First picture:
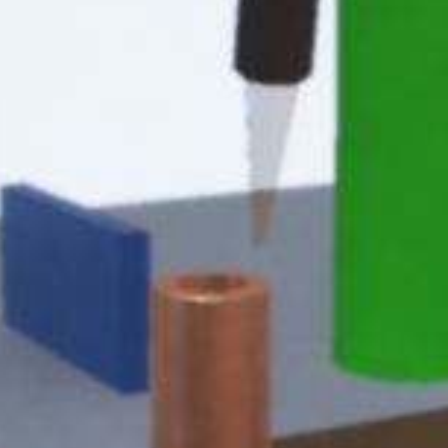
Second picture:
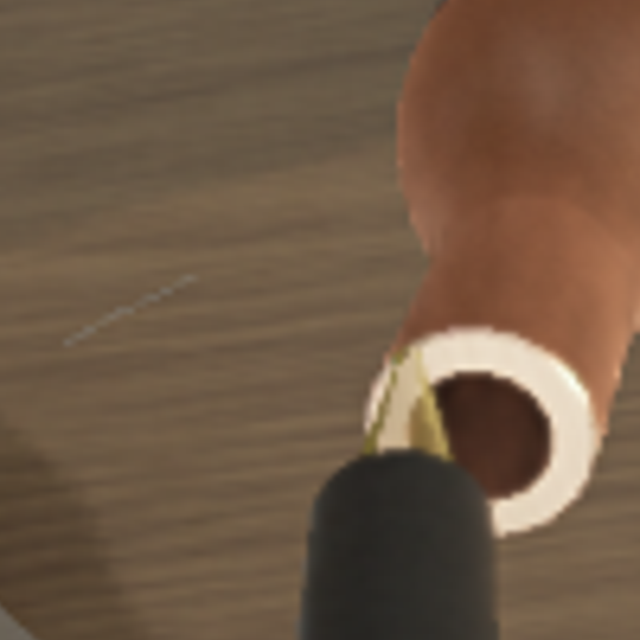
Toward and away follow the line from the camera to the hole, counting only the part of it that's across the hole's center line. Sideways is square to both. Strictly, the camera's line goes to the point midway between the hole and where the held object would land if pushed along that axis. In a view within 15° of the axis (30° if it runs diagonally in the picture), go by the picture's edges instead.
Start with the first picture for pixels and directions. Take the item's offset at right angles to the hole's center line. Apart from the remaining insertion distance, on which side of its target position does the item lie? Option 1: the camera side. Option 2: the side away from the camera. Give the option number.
2
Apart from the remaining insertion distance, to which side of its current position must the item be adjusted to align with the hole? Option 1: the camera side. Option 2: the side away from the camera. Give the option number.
1
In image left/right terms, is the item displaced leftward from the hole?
No
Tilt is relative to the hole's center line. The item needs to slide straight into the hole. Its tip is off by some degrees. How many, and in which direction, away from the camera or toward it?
9.2 degrees, away from the camera.
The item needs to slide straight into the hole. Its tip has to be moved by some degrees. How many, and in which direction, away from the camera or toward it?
9.2 degrees, toward the camera.
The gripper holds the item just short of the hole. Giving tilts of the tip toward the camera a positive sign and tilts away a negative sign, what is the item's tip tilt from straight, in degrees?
-9.2°
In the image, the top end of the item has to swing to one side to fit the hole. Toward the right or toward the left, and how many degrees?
Toward the left, 4.0°
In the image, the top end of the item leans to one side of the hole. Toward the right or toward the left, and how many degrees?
Toward the right, 4.0°
